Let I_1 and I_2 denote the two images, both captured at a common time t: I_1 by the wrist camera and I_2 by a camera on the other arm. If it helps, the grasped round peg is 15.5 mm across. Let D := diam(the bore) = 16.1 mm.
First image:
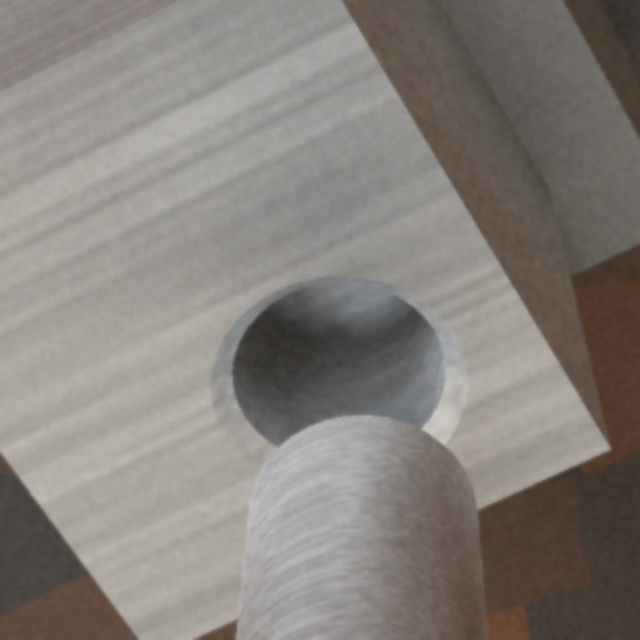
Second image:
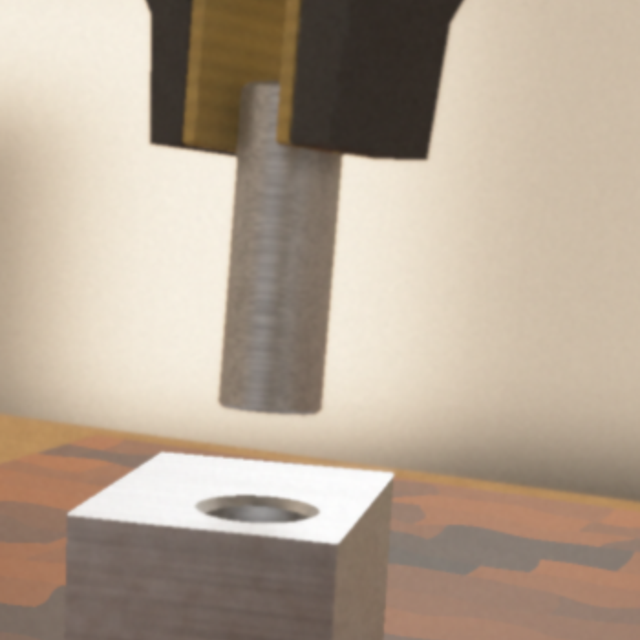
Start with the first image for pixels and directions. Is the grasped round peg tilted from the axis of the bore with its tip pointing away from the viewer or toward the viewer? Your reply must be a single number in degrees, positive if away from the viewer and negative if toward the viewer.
+6
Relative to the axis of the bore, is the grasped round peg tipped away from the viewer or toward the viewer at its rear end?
Toward
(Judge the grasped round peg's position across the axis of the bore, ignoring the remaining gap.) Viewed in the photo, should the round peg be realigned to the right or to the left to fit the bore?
Left
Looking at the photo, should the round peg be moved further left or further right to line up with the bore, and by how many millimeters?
Further left, 1 mm
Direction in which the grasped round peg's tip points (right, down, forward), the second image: [-0.07, 0.99, 0.11]
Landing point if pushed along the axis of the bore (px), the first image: [354, 381]
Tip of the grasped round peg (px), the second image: [269, 410]
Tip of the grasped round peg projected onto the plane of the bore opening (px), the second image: [264, 509]
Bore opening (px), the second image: [257, 508]
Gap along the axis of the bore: 15 mm
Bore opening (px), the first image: [339, 386]
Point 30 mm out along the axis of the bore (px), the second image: [266, 310]
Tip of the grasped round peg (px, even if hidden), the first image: [362, 511]
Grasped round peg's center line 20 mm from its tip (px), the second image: [280, 275]
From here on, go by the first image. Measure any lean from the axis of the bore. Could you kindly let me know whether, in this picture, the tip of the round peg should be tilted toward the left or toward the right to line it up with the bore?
The tip should be tilted toward the left.
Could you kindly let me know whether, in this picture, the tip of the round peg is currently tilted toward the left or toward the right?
The tip is tilted toward the right.
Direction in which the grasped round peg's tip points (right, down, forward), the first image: [0.02, -0.29, 0.96]
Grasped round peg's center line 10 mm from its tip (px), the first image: [362, 597]
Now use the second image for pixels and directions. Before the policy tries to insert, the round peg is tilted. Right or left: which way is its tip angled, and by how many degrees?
Left, 2 degrees
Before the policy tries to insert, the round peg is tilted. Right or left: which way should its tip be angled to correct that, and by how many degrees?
Right, 2 degrees
